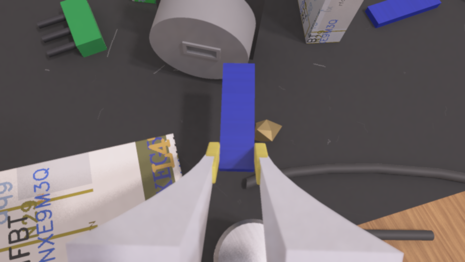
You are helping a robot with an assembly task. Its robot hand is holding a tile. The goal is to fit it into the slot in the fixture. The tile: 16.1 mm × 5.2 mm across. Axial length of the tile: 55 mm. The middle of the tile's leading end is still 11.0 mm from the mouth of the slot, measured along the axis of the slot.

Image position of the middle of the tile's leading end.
[238, 65]
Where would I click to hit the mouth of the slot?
[201, 52]
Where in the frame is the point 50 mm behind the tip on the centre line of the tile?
[236, 159]
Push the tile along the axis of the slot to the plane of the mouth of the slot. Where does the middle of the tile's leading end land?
[242, 47]
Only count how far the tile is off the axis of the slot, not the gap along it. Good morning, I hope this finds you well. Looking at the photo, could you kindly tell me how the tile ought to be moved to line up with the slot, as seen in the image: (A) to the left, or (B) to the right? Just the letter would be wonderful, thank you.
A
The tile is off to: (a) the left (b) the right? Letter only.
b
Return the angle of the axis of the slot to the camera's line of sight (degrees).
57.7°
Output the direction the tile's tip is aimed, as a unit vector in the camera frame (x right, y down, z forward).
[0.03, -0.95, 0.32]
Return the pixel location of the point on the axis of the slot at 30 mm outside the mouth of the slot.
[188, 99]
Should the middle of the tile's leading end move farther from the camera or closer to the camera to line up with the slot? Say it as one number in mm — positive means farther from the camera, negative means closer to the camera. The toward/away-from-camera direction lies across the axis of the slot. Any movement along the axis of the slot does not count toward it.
14.0
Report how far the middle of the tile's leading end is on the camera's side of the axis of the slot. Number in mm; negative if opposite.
14.0
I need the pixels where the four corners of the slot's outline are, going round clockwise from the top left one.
[186, 45], [216, 51], [216, 58], [186, 52]
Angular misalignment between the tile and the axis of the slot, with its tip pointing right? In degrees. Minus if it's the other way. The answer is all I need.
-9.7
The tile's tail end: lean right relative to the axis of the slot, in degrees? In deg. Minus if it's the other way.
9.7
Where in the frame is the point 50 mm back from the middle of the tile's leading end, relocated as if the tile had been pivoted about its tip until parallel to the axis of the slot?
[219, 157]
